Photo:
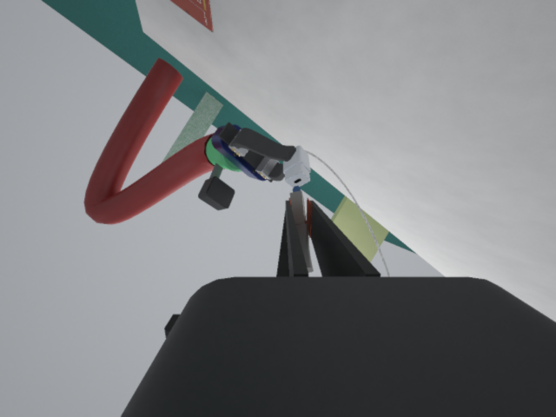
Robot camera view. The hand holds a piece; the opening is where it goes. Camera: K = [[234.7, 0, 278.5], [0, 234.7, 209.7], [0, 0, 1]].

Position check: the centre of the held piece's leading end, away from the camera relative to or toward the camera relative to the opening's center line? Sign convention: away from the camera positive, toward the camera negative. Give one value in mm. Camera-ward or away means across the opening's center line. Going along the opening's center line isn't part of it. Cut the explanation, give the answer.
-2
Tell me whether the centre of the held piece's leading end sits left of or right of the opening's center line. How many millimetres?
1 mm left
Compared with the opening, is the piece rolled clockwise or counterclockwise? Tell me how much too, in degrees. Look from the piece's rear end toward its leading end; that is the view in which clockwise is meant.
Can't tell exactly from this view: probably between 37° clockwise and 4° counterclockwise. A closer look or another angle would help.
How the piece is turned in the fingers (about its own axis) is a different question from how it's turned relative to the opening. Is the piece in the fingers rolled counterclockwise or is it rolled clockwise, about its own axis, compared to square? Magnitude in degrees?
Unclear from this view: probably between 5° counterclockwise and 45° counterclockwise. I'd look again from closer, or from another side.
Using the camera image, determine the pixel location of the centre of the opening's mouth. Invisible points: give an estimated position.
(297, 181)
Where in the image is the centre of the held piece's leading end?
(296, 186)
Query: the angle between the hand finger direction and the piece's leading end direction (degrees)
34
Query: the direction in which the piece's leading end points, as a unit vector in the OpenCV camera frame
[0.00, -0.76, 0.64]
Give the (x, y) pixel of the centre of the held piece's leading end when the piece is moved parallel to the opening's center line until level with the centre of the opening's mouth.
(295, 179)
